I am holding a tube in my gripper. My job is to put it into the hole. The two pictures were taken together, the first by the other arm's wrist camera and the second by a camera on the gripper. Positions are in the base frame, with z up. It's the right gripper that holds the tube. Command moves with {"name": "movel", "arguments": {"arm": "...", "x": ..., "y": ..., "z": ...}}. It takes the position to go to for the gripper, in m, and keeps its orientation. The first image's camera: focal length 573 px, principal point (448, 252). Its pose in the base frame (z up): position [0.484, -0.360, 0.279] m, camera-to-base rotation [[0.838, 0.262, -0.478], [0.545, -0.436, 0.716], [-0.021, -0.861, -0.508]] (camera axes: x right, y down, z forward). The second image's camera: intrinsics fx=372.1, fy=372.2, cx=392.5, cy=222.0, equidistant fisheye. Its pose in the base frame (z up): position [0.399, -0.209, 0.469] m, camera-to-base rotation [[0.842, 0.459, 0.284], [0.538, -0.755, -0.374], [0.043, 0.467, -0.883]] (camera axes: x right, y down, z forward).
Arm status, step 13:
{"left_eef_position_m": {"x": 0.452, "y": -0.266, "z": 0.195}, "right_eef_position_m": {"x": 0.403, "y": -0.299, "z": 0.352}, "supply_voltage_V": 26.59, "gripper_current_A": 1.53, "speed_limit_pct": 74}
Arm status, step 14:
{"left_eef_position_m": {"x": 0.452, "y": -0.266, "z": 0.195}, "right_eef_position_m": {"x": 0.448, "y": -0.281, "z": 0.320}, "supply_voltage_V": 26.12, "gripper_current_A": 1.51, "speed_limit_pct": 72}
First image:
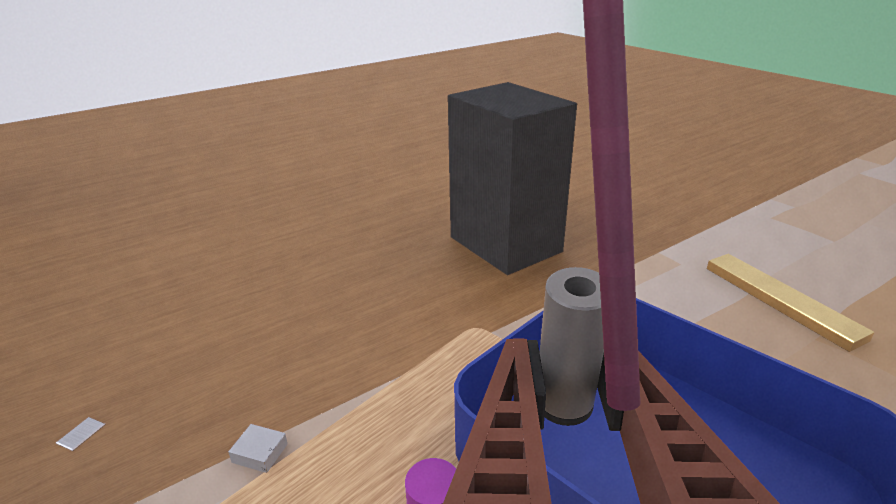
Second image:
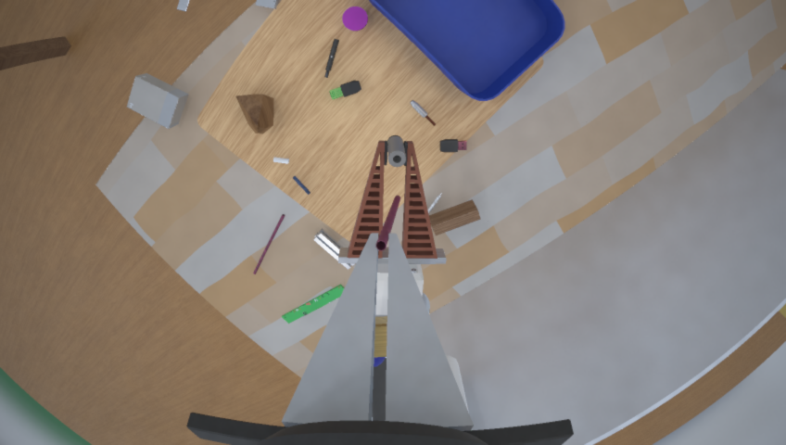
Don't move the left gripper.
{"name": "movel", "arguments": {"arm": "left", "x": 0.452, "y": -0.266, "z": 0.195}}
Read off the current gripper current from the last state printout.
1.51 A
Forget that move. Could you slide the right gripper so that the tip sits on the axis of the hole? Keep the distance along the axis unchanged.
{"name": "movel", "arguments": {"arm": "right", "x": 0.431, "y": -0.256, "z": 0.323}}
